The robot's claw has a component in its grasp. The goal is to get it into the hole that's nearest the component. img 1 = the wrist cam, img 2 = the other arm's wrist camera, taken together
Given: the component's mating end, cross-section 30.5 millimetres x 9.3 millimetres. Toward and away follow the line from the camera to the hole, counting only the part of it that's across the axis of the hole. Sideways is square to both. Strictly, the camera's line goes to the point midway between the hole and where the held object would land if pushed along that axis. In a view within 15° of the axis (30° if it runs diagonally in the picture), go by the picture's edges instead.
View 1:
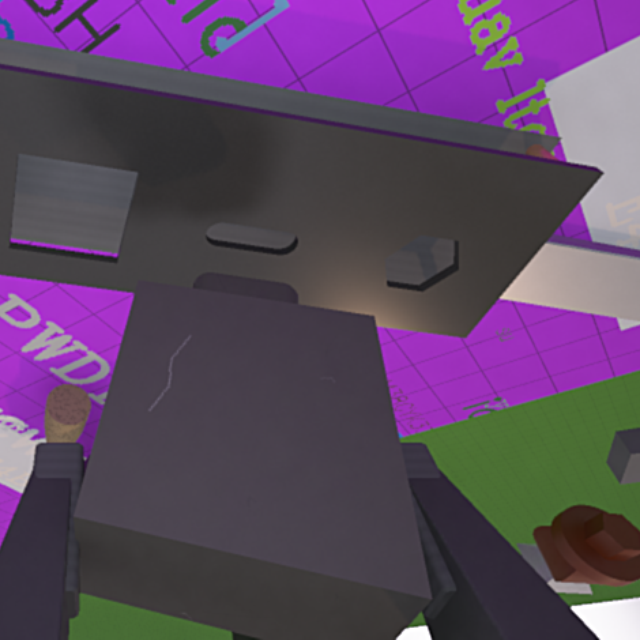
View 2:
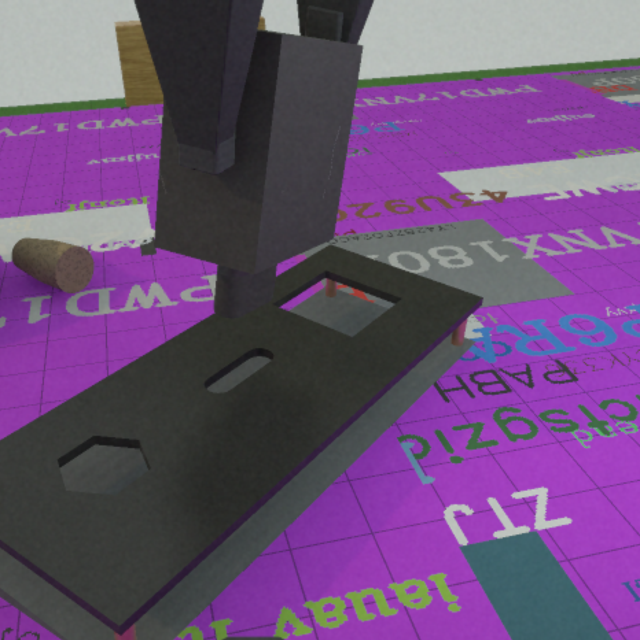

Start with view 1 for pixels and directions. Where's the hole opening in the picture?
x=252, y=239
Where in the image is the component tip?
x=245, y=288
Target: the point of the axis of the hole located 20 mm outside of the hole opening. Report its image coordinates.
x=265, y=281
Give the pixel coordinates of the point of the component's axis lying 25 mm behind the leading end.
x=242, y=352
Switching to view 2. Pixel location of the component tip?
x=244, y=305
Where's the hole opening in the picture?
x=240, y=369
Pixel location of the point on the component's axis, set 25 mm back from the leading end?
x=252, y=230
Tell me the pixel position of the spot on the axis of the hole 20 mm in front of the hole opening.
x=239, y=318
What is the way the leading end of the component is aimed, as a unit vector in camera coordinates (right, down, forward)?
[-0.14, 0.92, 0.37]
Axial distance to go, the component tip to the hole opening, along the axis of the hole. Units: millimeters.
21.3 mm
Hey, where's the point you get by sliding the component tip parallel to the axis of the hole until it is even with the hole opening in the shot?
x=243, y=359
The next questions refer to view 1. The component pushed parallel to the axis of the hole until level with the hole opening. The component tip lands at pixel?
x=233, y=243
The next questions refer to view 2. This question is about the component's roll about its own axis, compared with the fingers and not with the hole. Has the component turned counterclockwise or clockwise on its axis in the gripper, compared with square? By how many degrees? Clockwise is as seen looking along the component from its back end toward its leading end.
0°
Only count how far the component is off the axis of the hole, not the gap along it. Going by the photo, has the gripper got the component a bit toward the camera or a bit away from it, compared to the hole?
A bit away from the camera, 6.0 mm.
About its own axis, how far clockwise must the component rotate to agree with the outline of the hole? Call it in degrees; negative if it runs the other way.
10
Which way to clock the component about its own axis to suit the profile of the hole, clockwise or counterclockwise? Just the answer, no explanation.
Clockwise
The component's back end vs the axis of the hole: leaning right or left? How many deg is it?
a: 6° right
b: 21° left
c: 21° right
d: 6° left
a
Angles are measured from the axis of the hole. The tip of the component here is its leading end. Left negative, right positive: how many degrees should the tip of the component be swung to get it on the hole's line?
6°
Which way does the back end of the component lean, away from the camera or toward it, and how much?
Away from the camera, 11 degrees.
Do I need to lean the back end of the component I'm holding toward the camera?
Yes.
